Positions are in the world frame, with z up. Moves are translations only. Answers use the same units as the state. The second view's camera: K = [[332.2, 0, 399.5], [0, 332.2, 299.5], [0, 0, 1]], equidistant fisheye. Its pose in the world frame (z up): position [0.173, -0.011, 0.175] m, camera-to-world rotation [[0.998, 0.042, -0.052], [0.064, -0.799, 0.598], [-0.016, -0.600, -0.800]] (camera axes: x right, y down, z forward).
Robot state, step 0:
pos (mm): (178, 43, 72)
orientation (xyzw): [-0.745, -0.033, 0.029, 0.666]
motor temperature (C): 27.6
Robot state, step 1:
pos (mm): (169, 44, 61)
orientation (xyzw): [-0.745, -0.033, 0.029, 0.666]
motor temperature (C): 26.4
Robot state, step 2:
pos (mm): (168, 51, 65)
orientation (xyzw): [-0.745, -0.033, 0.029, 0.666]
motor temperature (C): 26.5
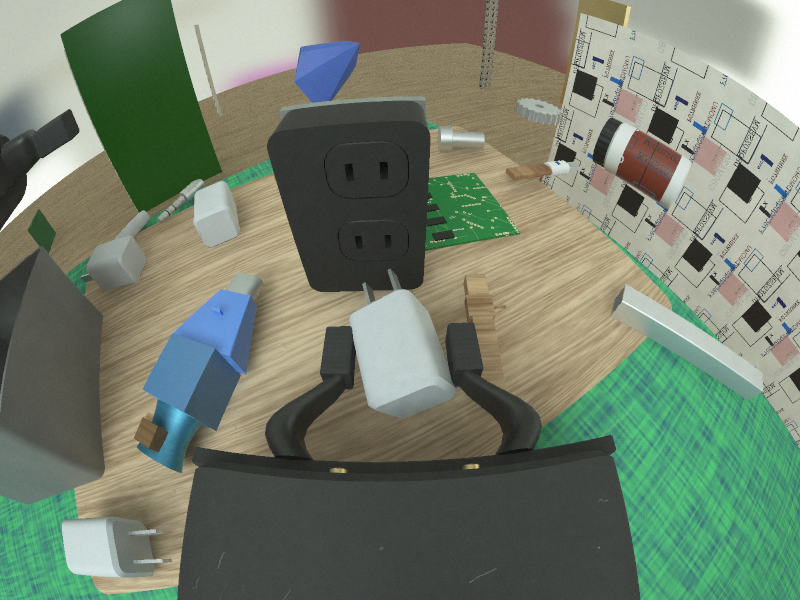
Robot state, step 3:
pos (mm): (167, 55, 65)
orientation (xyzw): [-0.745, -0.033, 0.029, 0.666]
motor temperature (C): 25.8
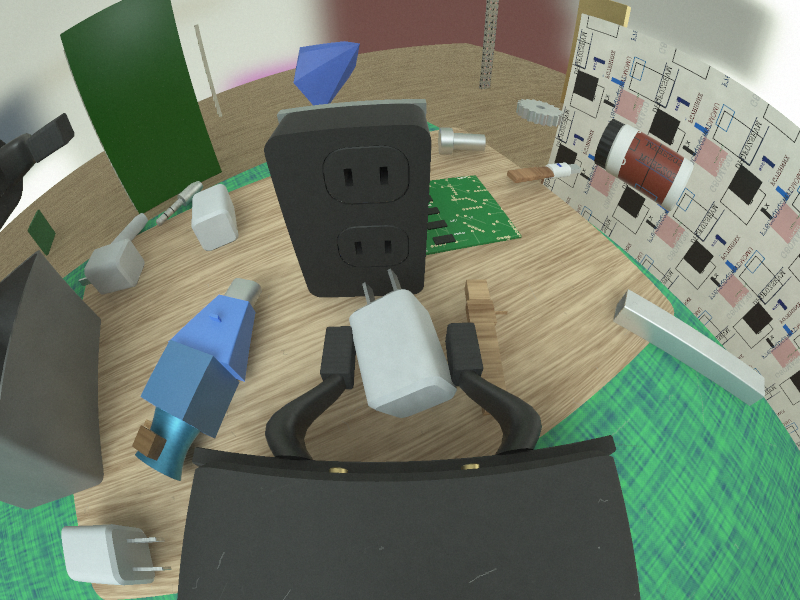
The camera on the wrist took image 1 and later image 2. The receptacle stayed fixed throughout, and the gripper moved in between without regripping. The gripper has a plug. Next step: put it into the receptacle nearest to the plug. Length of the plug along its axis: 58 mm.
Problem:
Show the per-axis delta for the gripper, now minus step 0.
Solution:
(-11, 12, -7)
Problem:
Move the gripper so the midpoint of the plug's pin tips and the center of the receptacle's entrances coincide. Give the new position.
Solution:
(164, 64, 76)
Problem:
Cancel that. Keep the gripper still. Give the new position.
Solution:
(167, 55, 65)
